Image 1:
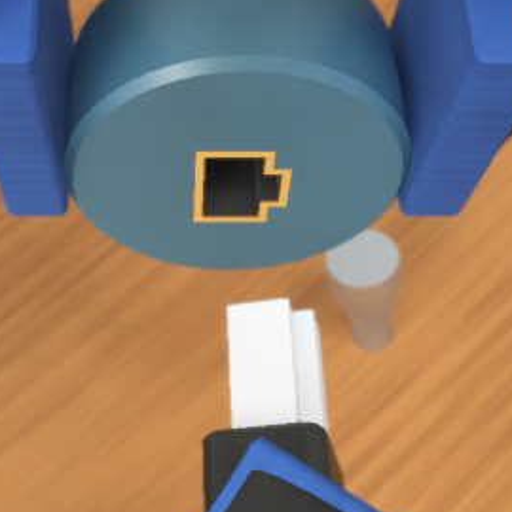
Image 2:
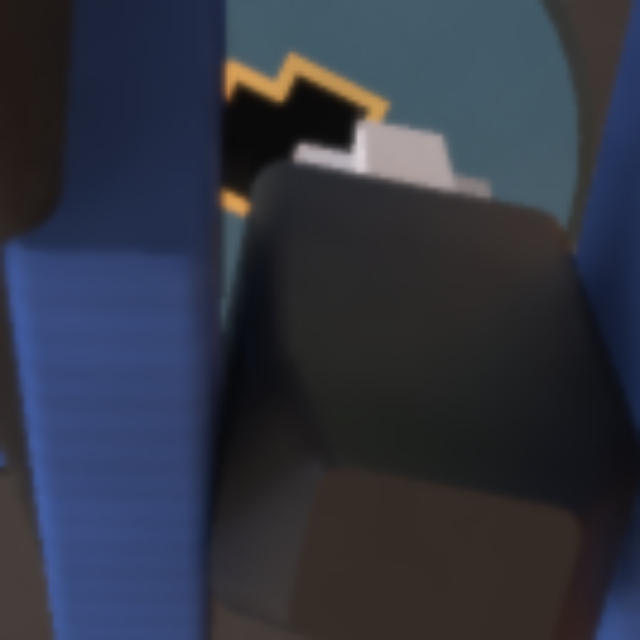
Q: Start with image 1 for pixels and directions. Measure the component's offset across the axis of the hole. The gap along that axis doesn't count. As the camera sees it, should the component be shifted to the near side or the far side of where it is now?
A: the near side
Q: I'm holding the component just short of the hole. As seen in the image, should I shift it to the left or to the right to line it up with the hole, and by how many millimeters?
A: To the left, 3.1 mm
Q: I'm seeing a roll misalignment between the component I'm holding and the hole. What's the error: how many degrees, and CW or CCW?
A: 15° CCW
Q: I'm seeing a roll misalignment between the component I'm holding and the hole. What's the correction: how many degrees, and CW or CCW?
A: 15° CW
